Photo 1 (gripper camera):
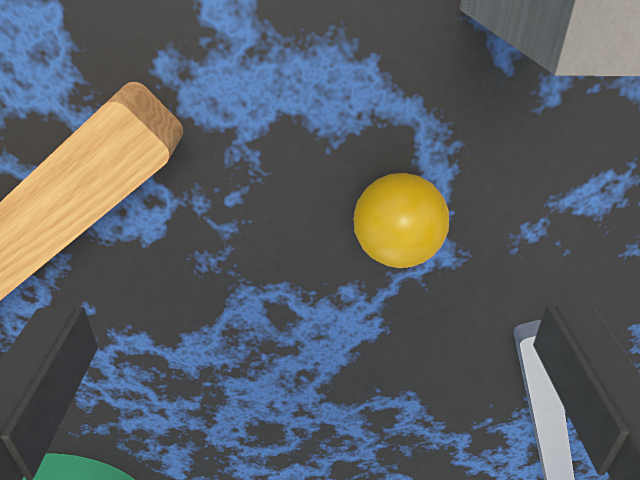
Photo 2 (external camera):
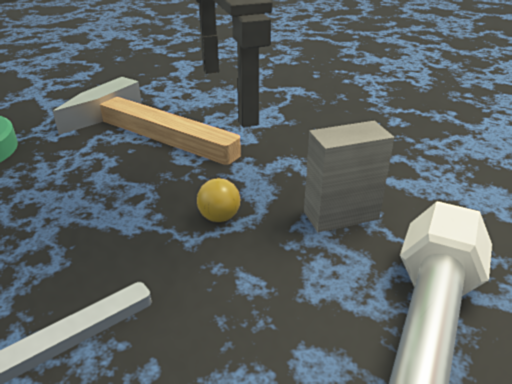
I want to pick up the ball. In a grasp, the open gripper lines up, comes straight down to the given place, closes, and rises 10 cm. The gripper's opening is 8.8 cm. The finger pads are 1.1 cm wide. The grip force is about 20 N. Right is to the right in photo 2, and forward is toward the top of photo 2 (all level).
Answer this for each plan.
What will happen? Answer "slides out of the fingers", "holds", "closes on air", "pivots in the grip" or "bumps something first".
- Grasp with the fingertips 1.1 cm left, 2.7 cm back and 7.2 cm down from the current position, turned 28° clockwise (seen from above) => holds
